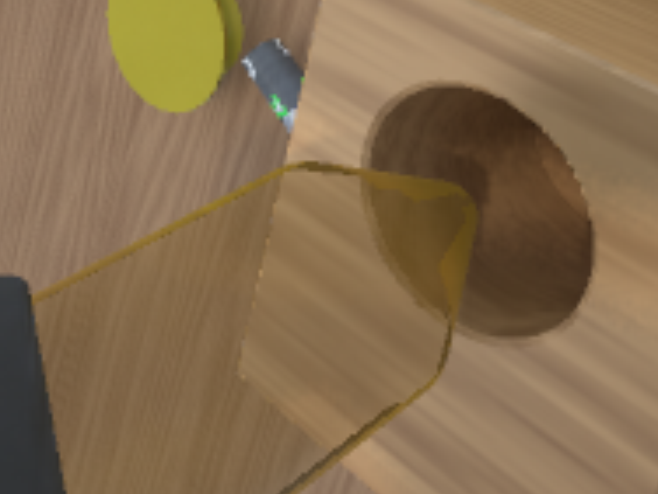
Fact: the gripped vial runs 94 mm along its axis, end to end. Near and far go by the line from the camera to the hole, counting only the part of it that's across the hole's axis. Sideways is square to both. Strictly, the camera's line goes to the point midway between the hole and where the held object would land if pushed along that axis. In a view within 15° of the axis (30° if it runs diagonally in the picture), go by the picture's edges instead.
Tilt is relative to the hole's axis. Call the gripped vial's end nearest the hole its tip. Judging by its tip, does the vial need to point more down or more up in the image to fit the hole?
down
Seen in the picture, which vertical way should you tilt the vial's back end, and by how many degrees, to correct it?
Up, 6°
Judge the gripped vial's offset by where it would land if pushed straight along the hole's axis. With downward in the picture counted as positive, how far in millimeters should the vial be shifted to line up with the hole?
+1.0 mm
